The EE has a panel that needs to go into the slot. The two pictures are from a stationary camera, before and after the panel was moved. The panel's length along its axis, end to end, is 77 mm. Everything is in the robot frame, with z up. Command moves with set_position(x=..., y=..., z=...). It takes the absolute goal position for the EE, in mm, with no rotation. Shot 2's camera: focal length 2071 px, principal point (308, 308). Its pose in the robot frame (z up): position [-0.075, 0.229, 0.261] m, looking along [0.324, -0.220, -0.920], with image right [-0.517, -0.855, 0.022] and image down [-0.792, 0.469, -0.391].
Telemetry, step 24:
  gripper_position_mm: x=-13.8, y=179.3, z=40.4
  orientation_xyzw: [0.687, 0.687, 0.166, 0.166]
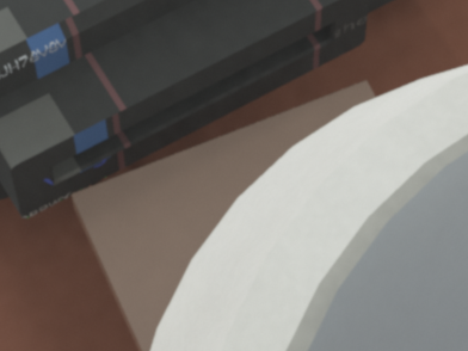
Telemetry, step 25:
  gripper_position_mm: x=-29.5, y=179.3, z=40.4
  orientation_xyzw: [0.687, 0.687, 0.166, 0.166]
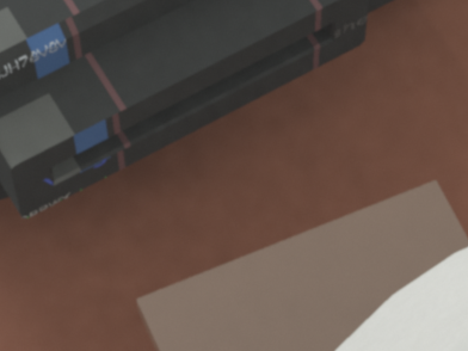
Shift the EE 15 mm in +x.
set_position(x=-14.5, y=179.3, z=40.4)
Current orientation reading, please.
[0.687, 0.687, 0.166, 0.166]
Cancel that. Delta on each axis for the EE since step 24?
x=-15.7, y=0.0, z=0.0
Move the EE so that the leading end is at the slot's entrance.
set_position(x=-7.7, y=179.2, z=40.6)
